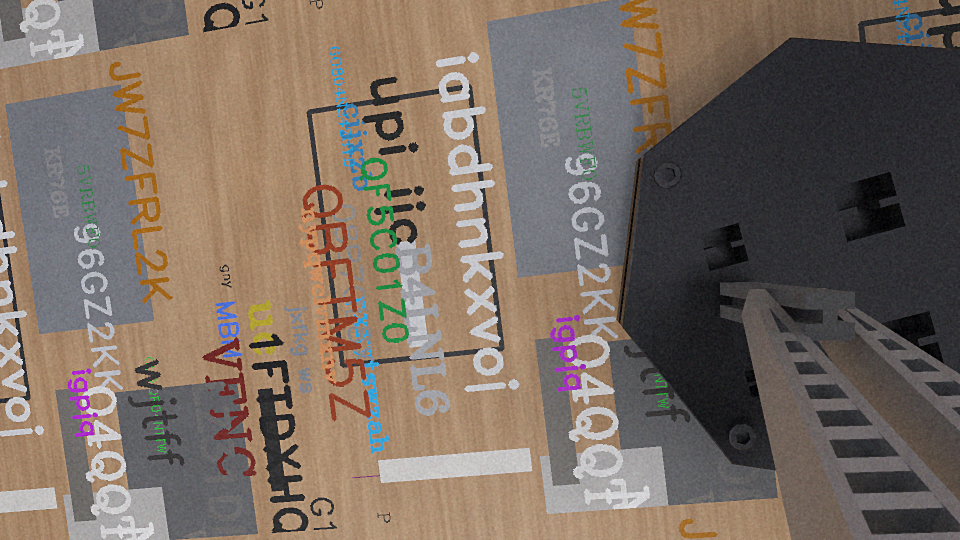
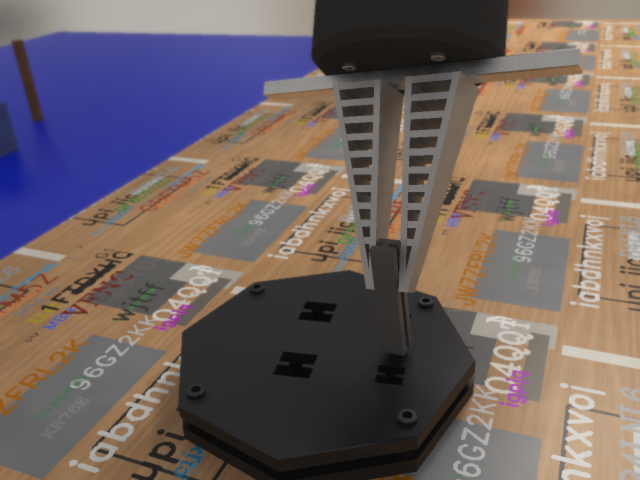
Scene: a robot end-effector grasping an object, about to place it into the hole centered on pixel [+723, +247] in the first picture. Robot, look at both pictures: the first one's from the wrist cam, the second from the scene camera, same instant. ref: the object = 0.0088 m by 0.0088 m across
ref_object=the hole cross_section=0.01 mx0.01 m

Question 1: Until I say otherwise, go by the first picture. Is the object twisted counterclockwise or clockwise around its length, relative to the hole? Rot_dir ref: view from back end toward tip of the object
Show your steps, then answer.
Across its tip, its midline runs from (737, 282) to (737, 316)
Matched to the hole, that would run from (733, 282) to (742, 316)
So it's rolled about 15° clockwise
Answer: Clockwise
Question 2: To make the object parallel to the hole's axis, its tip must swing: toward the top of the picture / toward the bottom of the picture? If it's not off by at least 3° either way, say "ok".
ok
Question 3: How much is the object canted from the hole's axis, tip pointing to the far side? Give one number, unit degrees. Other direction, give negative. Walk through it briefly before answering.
If it were straight, the object would be seen about 16° from end-on
It's seen about 21° from end-on
Its back end leans 21 - 16 = 5° to the far side, so its tip points to the near side
Answer: -5
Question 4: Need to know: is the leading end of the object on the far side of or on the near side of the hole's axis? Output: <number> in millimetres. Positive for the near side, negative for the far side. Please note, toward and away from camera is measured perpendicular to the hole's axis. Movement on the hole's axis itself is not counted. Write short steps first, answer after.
The first picture: tip at (737, 299), hole at (723, 247)
The second picture: tip at (397, 346), hole at (390, 374)
Let g be the gap along the axis, d the offset away from the first picture's camera, and s the offset downward in the first picture
s ≈ 12.4 mm
In the first picture it looks 4.0 mm out along the axis: 0.25 g + 0.96 d - 0.14 s = 4.0
In the second picture it looks 10.5 mm out along the axis: 0.77 g + 0.36 d + 0.52 s = 10.5
Solving: g = 2.8 mm, d = 5.2 mm
Answer: -5.2
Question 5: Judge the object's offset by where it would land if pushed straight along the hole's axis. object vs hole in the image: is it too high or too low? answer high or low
low
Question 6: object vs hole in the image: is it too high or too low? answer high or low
low
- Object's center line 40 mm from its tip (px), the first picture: (819, 314)
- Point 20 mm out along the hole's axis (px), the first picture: (747, 248)
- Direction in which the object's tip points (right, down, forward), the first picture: [0.03, -0.02, 1.00]
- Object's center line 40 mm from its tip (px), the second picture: (386, 254)
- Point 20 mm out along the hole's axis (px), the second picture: (389, 329)
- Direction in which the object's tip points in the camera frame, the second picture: [0.14, 0.89, 0.44]
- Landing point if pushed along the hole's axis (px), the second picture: (397, 352)
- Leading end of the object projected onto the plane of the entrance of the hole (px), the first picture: (734, 298)
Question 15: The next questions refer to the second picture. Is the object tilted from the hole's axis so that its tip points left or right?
Right
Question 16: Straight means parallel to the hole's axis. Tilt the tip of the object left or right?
Left
